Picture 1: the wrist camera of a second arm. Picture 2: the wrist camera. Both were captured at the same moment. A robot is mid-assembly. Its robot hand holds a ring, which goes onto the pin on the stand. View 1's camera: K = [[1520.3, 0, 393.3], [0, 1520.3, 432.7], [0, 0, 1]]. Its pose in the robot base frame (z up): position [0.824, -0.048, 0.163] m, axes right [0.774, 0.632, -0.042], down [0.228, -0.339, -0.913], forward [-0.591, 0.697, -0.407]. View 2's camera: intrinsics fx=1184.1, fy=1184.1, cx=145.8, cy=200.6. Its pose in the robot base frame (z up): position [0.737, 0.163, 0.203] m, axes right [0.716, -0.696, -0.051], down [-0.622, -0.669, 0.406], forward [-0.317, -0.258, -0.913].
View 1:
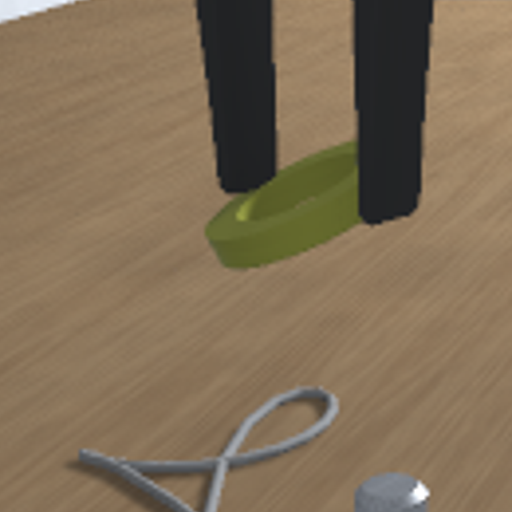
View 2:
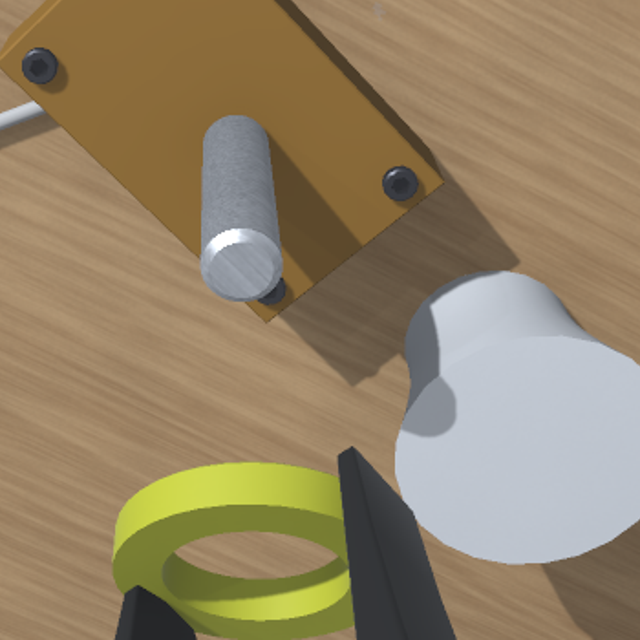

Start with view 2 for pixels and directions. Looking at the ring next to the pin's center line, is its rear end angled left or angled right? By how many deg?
Left, 2°
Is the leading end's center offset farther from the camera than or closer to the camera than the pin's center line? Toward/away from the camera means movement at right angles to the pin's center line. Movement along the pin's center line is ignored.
Farther
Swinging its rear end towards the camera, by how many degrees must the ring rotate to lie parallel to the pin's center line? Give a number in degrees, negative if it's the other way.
22
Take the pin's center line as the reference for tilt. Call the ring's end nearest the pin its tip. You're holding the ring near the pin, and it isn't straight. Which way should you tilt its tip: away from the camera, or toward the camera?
away
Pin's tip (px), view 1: (390, 485)
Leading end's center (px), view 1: (314, 216)
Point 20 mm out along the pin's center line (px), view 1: (384, 360)
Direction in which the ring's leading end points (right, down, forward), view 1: [0.41, 0.82, 0.40]
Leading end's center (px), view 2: (255, 535)
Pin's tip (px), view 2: (241, 270)
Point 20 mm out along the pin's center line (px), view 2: (245, 348)
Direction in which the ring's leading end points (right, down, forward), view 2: [0.06, -0.72, 0.69]
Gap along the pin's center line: 42 mm
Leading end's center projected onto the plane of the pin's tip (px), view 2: (245, 328)
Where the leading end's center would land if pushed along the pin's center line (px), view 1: (332, 492)
